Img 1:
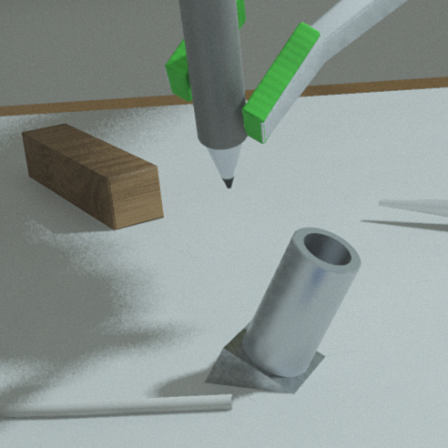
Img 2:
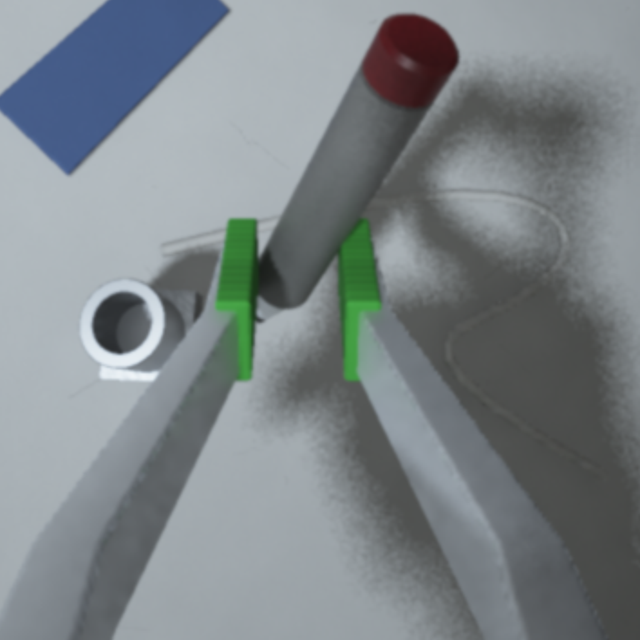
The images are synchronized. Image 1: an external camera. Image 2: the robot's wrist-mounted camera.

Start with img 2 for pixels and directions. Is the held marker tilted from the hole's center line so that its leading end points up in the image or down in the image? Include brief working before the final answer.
Leading end at [259, 320]
50 mm back along its center line: [329, 199]
If it were straight, that would be at [247, 296]
The difference has a component of 102.7 px up in the image
At about 5.6 px/mm, that's 102.7 / 5.6 = 18.3 mm
Its rear end leans asin(18.3 / 50) = 21° that way, so its leading end points down in the image
Answer: Down
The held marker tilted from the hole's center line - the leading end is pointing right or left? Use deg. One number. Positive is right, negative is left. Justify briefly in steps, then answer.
Leading end at [259, 320]
50 mm back along its center line: [329, 199]
If it were straight, that would be at [247, 296]
The difference has a component of 81.6 px right
At about 5.54 px/mm, that's 81.6 / 5.54 = 14.7 mm
Its rear end leans asin(14.7 / 50) = 17° that way, so its leading end points left
Answer: -17
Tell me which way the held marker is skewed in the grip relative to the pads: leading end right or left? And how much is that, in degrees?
Left, 17°
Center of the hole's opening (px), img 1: [327, 249]
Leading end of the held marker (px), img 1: [229, 187]
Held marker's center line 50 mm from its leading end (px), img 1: [211, 32]
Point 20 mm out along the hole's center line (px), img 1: [358, 188]
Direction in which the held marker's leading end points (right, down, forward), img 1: [0.06, 0.73, 0.69]
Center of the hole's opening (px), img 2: [122, 322]
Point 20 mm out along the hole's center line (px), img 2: [103, 314]
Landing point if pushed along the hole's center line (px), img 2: [259, 321]
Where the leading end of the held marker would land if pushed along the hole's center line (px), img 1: [227, 191]
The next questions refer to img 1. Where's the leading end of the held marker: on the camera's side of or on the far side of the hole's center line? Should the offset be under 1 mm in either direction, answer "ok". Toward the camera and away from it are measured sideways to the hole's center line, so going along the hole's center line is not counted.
Far side
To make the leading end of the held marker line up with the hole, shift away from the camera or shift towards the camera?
Towards
